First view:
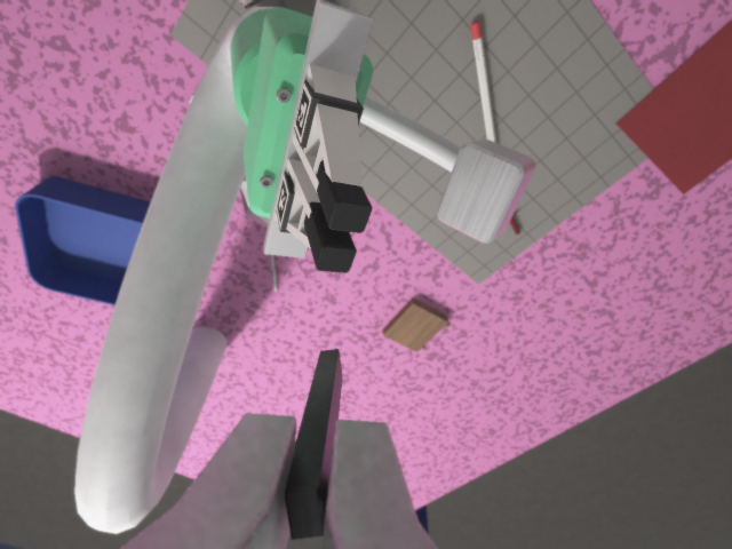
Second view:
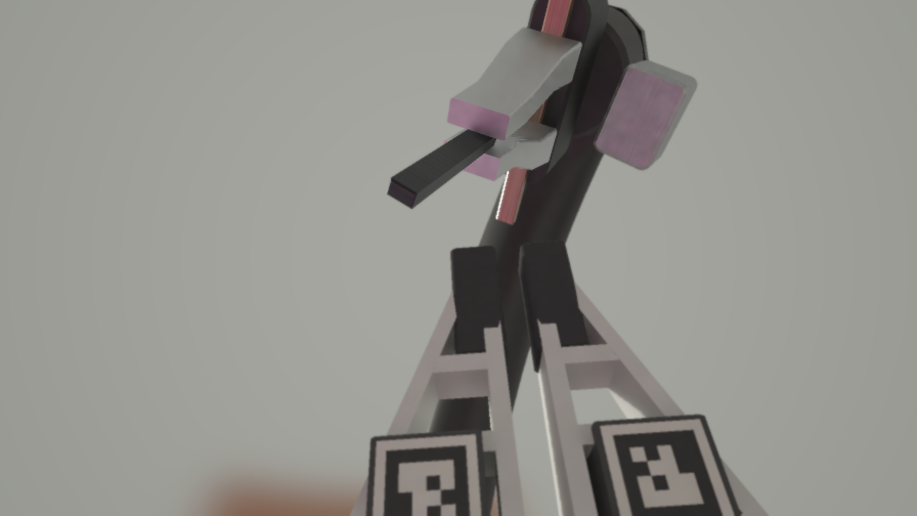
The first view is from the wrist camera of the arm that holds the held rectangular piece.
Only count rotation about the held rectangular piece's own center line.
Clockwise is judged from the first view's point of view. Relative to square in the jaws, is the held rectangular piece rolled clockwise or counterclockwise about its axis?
Counterclockwise
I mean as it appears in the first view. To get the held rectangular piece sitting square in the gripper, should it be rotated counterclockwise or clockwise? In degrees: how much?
Clockwise, 11 degrees
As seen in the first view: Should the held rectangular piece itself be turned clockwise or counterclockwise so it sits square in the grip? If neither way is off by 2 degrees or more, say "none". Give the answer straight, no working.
Clockwise
